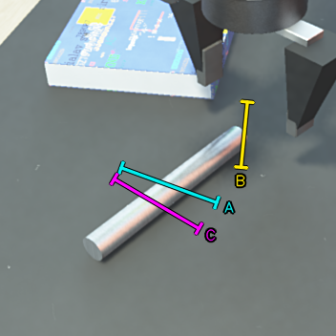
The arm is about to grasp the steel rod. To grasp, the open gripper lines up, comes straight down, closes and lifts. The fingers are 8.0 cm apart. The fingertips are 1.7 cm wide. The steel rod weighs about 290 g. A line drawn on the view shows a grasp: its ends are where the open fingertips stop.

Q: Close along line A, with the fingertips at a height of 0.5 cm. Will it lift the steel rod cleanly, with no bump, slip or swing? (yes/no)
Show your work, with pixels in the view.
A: Open fingertips: (121, 167) and (216, 202)
Way in: clear.
The fingers overlap it by 1.3 cm from their tips.
Width at the pads: 2.0 cm
Once gripped, the pads press on it head-on.
Weight: about 290 g
Center of mass: (170, 189), 0.7 cm horizontally from the middle of where it's gripped
The pads can hold that.
Answer: yes
